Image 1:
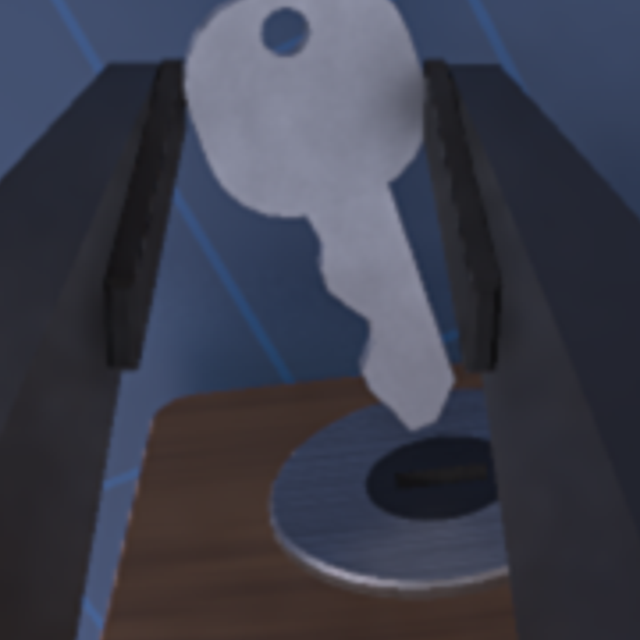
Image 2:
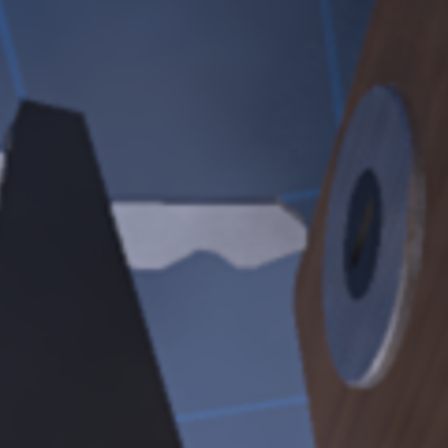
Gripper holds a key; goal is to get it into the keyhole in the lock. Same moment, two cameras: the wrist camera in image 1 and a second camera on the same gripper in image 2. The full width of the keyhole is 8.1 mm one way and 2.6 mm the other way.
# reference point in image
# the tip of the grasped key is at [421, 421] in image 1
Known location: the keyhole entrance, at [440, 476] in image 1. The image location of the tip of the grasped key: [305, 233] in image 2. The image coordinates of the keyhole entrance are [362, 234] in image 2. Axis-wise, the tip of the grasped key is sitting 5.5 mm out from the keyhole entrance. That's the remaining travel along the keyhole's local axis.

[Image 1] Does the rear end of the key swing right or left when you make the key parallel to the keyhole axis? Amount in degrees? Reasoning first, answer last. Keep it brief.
Tip at [421, 421]
30 mm back along its center line: [309, 103]
If it were straight, that would be at [376, 98]
The difference has a component of 67.9 px left
At about 12.53 px/mm, that's 67.9 / 12.53 = 5.4 mm
Its rear end leans asin(5.4 / 30) = 10° that way, so its tip points right
Final answer: 10 deg right
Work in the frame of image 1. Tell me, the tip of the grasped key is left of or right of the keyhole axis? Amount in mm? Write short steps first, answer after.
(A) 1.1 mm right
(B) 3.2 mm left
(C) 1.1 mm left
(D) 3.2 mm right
Tip at [421, 421], keyhole at [440, 476]
Gap along the axis ≈ 5.5 mm
Pushed straight in, it lands at [428, 473]
Its miss has a component of 12.1 px left
Scale that way ≈ 11.4 px/mm
Offset = 12.1 / 11.4 = 1.1 mm
Final answer: C
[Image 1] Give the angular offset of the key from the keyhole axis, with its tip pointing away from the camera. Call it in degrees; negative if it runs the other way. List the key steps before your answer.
If it were straight, the key would be seen about 58° from end-on
It's seen about 64° from end-on
Its rear end leans 64 - 58 = 6° farther from the camera, so its tip points closer to the camera
Final answer: -6
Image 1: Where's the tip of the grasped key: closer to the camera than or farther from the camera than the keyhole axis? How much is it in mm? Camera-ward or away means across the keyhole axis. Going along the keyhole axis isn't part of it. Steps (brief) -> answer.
Image 1: tip at [421, 421], keyhole at [440, 476]
Image 2: tip at [305, 233], keyhole at [362, 234]
Let g be the gap along the axis, d the offset away from image 1's camera, and s the offset to the right in image 1
s ≈ -1.1 mm
In image 1 it looks 5.0 mm out along the axis: 0.83 g + 0.56 d = 5.0
In image 2 it looks 0.4 mm across the axis (down is positive): -0.61 d - 0.79 s = 0.4
Solving: g = 5.5 mm, d = 0.8 mm
Final answer: 0.8 mm farther
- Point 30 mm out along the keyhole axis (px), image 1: [399, 164]
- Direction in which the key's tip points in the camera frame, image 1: [0.34, 0.92, 0.19]
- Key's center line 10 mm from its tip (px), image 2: [206, 233]
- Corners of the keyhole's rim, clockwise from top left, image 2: [370, 195], [374, 212], [354, 273], [350, 256]
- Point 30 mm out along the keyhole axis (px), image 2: [65, 206]
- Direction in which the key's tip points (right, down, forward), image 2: [0.99, 0.00, -0.12]
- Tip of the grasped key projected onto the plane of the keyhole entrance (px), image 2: [358, 238]
